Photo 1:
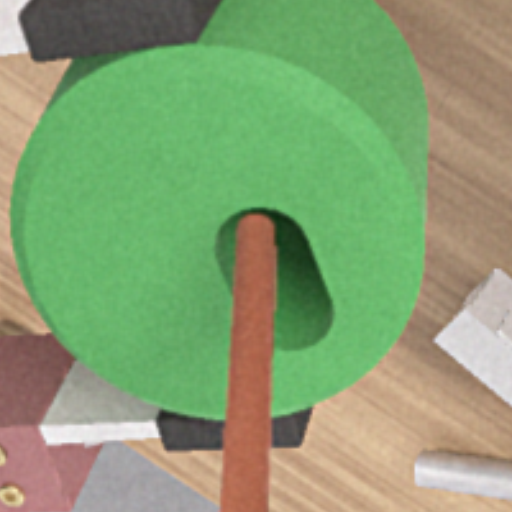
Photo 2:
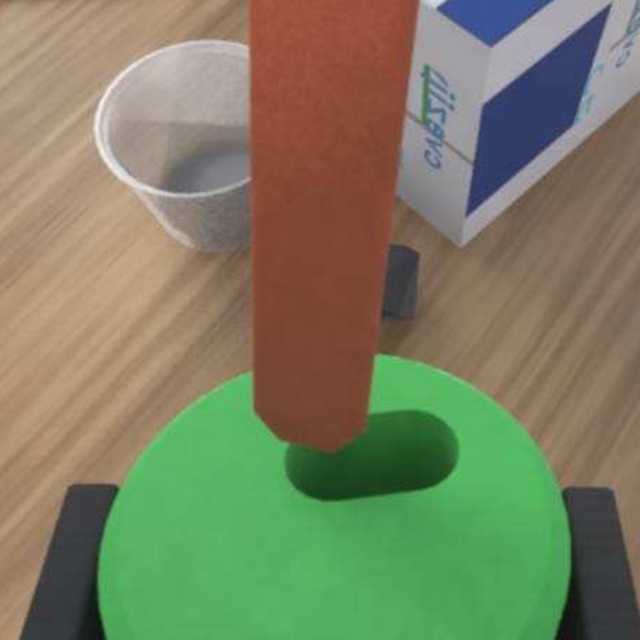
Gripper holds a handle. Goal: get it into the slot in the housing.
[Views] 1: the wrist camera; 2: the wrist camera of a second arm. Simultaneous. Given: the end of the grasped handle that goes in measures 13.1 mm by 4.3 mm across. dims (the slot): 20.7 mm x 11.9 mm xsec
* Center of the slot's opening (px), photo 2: (372, 452)

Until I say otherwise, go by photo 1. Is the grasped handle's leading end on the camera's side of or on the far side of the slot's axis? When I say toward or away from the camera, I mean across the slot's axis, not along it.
Camera's side

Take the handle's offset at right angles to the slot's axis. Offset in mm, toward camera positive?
6.6 mm
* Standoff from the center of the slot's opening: 3.1 mm
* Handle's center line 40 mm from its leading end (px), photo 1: (246, 479)
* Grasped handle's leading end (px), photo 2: (308, 438)

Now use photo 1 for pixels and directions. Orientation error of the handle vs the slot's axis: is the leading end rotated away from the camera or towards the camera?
Towards

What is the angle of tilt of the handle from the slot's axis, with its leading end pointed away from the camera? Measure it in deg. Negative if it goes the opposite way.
-5
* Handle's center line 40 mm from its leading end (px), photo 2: (326, 114)
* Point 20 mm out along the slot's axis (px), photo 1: (257, 373)
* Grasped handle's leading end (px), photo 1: (257, 242)
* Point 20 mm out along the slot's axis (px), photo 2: (367, 330)

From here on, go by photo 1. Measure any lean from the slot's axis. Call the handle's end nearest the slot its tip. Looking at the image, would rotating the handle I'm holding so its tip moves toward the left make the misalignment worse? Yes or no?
Yes

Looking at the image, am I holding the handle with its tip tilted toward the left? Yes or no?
Yes
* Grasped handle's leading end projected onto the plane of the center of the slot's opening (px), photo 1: (260, 229)
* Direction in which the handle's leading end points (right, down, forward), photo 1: [0.01, -0.73, 0.68]
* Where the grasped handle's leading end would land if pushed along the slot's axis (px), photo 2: (310, 455)

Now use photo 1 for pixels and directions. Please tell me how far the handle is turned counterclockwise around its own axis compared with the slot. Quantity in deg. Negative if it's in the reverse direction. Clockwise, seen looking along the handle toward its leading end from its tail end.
-20
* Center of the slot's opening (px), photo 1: (275, 281)
